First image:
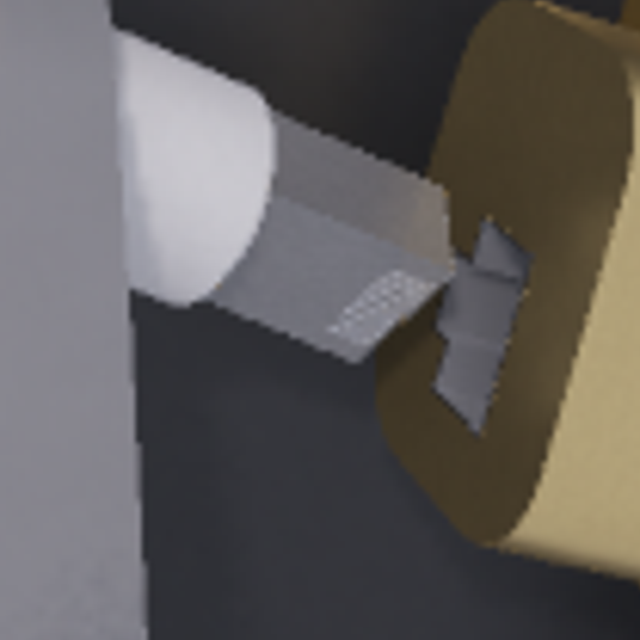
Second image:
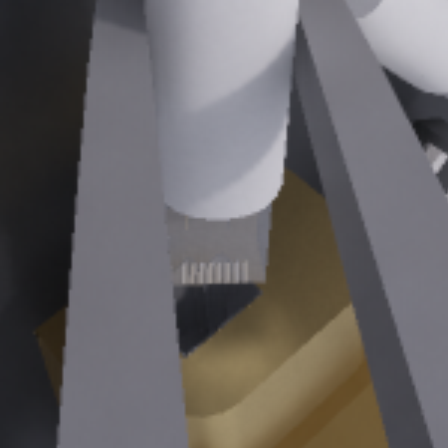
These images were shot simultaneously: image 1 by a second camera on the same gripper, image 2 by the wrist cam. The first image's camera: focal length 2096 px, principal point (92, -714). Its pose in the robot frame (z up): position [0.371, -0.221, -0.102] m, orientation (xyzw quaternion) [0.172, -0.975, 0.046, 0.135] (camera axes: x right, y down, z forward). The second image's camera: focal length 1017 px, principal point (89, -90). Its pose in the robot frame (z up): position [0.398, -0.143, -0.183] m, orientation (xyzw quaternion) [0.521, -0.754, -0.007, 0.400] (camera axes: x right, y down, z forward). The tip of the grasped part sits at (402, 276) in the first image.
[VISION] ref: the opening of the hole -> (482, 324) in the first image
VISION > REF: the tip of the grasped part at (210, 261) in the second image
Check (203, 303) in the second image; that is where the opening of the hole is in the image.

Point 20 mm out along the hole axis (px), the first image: (228, 257)
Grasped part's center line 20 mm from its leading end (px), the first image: (156, 170)
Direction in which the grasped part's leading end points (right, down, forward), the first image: [0.86, 0.46, 0.22]
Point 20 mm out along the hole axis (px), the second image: (191, 202)
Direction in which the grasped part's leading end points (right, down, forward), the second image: [0.04, 0.83, 0.55]
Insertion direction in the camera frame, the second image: [0.14, 0.78, 0.61]
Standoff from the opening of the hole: 0.70 cm
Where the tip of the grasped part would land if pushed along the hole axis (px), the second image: (214, 294)
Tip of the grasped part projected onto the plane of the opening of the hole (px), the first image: (490, 299)

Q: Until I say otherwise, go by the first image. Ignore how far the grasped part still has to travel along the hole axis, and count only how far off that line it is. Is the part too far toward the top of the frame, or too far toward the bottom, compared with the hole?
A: Too far toward the top

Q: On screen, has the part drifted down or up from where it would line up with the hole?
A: Up

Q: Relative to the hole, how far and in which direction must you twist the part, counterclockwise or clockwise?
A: Twist it 36° counterclockwise.
